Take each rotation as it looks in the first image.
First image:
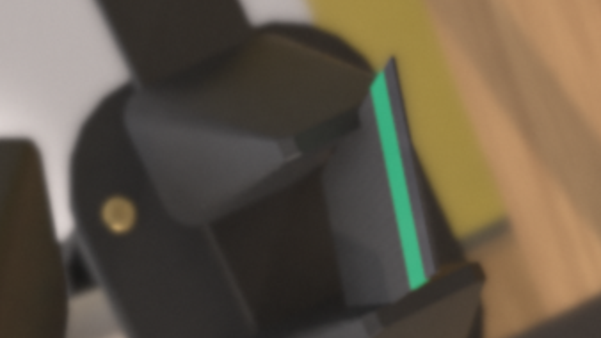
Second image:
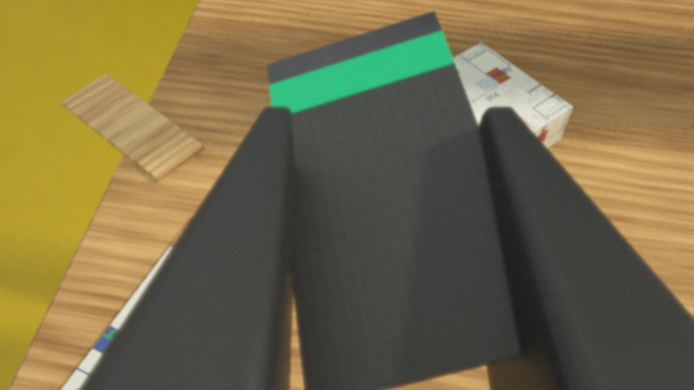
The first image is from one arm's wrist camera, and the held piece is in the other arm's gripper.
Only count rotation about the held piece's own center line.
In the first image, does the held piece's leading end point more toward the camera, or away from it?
Toward
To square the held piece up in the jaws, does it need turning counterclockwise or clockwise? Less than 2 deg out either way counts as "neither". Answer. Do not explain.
Counterclockwise
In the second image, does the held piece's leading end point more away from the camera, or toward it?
Away
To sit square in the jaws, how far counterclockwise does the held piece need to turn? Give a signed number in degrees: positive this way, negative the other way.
16.2
